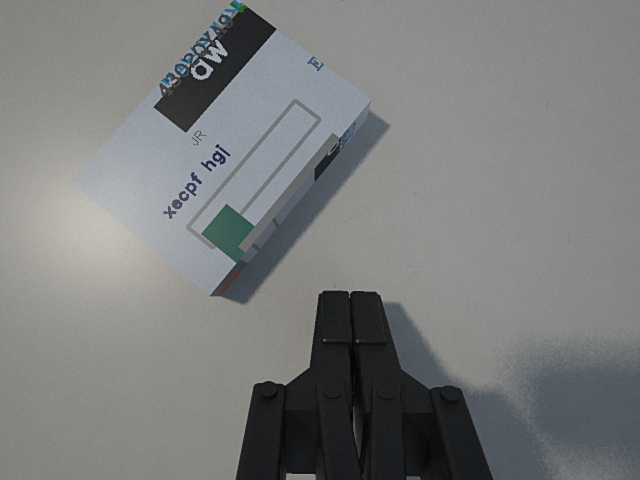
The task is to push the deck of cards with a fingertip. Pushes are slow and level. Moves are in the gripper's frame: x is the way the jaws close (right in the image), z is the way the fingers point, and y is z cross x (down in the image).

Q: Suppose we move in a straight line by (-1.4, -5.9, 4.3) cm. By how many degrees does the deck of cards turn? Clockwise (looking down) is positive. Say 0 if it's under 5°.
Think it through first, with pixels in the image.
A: The push goes from (347, 322) to (312, 112).
In the image, it goes mostly up.
The center of mass is at (228, 148).
The push's line passes right of the center of mass.
Pushing up, right of the center of mass, turns it counterclockwise.
Answer: -29

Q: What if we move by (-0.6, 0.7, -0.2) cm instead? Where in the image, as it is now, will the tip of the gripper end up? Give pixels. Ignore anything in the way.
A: (329, 342)
